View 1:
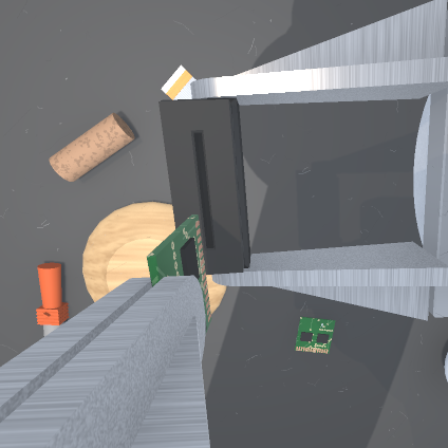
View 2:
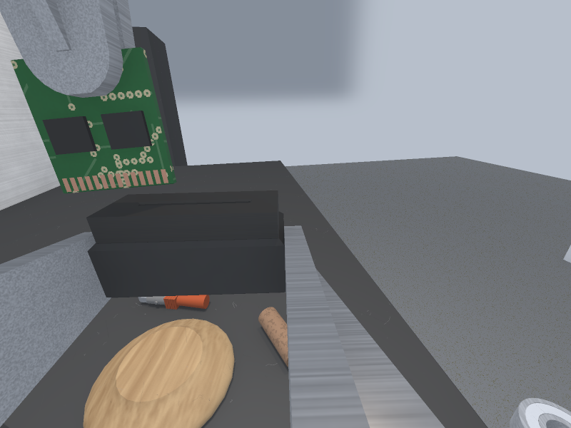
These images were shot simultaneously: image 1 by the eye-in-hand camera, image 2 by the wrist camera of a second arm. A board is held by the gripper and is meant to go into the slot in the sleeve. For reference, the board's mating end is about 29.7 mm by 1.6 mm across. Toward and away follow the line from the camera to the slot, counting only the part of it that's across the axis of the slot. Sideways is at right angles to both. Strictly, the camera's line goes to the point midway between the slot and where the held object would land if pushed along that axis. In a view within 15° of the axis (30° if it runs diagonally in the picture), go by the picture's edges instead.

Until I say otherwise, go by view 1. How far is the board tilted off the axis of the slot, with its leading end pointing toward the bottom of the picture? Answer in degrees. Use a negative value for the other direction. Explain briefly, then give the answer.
Leading end at [202, 269]
10 mm back along its center line: [193, 284]
If it were straight, that would be at [196, 282]
The difference has a component of 2.7 px toward the bottom of the picture
At about 3.97 px/mm, that's 2.7 / 3.97 = 0.7 mm
Its back end leans asin(0.7 / 10) = 4° that way, so its leading end points toward the top of the picture
Answer: -4

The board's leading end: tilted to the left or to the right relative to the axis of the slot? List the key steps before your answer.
Leading end at [202, 269]
10 mm back along its center line: [193, 284]
If it were straight, that would be at [196, 282]
The difference has a component of 3.2 px to the left
At about 4.29 px/mm, that's 3.2 / 4.29 = 0.7 mm
Its back end leans asin(0.7 / 10) = 4° that way, so its leading end points to the right
Answer: Right

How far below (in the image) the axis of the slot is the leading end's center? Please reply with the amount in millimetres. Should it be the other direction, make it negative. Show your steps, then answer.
Leading end at [202, 269], slot at [203, 193]
Gap along the axis ≈ 3.9 mm
Pushed straight in, it lands at [204, 264]
Its miss has a component of 71.8 px toward the bottom of the picture
Scale that way ≈ 3.67 px/mm
Offset = 71.8 / 3.67 = 19.6 mm
Answer: 19.6

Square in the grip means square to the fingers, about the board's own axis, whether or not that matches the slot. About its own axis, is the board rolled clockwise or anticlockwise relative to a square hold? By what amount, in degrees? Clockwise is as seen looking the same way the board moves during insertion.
0 degrees
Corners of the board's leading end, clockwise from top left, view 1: [192, 214], [198, 214], [211, 318], [206, 318]
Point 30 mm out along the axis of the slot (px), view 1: [179, 210]
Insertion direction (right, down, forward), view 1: [-0.09, -0.26, 0.96]
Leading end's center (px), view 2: [120, 188]
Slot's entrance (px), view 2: [193, 202]
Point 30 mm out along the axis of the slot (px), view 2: [169, 73]
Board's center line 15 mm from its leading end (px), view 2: [101, 129]
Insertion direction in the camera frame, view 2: [0.02, 0.92, 0.40]
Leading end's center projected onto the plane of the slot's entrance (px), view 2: [124, 201]
